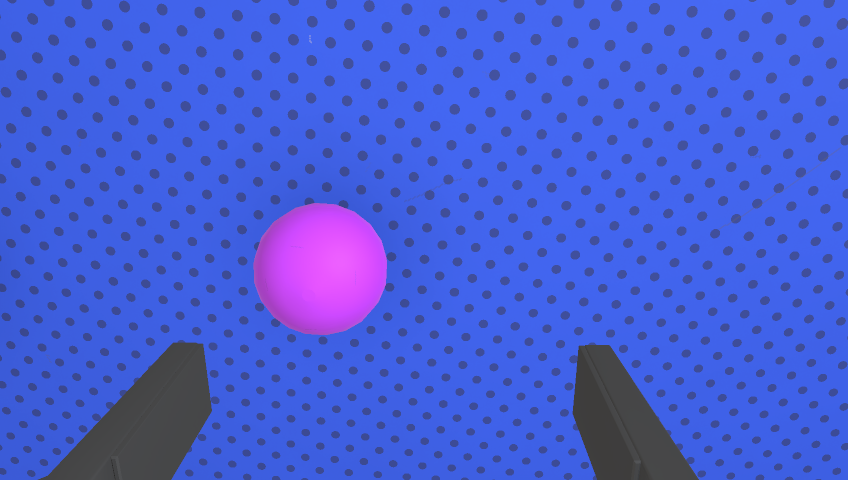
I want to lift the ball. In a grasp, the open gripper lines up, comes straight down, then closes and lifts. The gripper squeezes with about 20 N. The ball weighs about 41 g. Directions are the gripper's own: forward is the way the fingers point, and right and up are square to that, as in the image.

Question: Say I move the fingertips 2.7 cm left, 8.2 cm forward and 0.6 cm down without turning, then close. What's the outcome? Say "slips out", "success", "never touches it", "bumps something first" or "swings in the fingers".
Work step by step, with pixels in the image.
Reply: Open fingertips: [216, 276] and [454, 277]
Their height above the table: 3.1 cm
Way in: clear.
The fingers overlap it by 1.9 cm from their tips.
Width at the pads: 4.8 cm
Once gripped, the pads press on it about 10° from head-on.
Weight: about 41 g
Center of mass: [321, 268], 0.1 cm horizontally from the middle of where it's gripped
The pads can hold that.
Answer: success
